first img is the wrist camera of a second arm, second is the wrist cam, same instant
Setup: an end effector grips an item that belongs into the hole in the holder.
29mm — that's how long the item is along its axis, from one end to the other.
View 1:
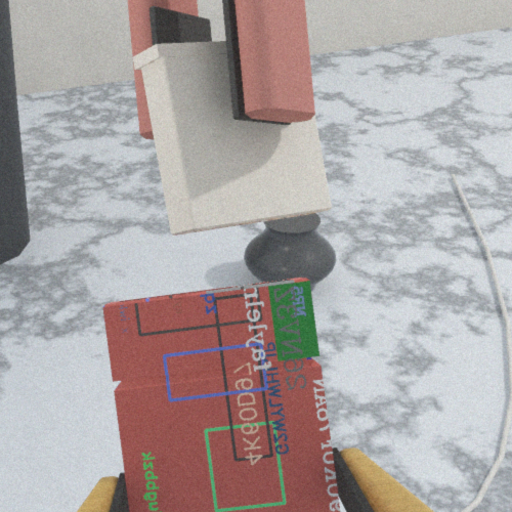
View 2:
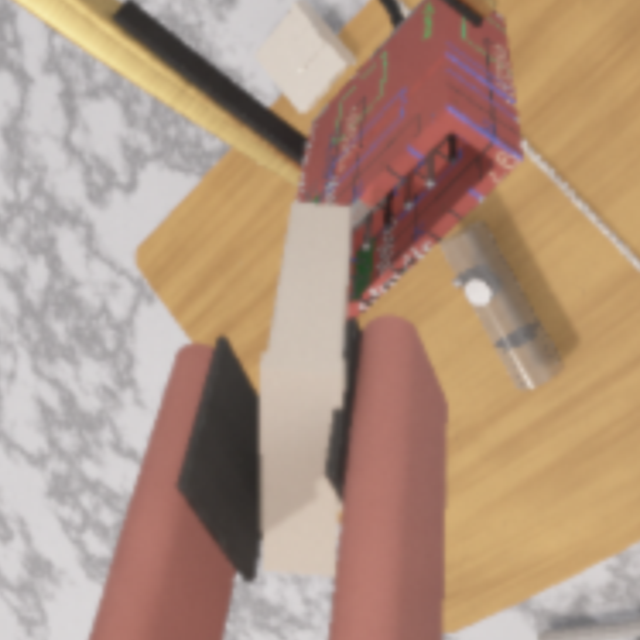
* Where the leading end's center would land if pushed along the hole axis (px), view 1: [262, 283]
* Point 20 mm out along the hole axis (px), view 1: [189, 170]
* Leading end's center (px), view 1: [253, 222]
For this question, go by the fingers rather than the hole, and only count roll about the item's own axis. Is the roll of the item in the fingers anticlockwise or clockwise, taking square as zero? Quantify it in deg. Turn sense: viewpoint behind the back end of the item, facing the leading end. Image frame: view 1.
Clockwise, 21°
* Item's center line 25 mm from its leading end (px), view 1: [226, 69]
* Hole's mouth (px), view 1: [205, 290]
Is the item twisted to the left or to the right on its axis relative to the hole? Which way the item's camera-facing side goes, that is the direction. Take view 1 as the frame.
Right
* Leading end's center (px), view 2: [318, 302]
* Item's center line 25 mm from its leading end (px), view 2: [302, 456]
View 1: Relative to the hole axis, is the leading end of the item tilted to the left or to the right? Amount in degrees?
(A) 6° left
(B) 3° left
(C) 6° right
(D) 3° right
D
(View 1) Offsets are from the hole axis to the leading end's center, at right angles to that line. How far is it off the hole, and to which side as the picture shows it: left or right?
9.3 mm to the right
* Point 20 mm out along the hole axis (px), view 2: [391, 332]
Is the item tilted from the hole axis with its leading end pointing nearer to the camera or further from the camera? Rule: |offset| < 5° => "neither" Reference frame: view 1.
neither
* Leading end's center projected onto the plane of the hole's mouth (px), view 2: [325, 251]
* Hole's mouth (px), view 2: [397, 223]
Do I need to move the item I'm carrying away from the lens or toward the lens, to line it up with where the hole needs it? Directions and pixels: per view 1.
I need to move it away from the lens.
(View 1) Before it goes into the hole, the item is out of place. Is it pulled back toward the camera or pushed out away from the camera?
Pulled back
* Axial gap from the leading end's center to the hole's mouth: 10.0 mm
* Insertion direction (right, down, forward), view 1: [0.13, 0.99, -0.01]
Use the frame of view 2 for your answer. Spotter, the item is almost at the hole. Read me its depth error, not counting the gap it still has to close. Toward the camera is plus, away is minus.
-5.6 mm
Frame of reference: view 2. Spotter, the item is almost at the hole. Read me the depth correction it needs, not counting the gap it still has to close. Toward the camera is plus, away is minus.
+5.6 mm
